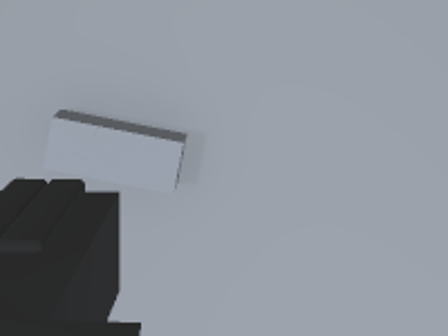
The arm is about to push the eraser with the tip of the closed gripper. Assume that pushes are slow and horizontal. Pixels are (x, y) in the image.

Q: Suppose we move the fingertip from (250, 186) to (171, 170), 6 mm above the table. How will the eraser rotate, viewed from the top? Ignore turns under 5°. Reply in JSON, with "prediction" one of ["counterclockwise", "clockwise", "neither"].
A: {"prediction": "neither"}
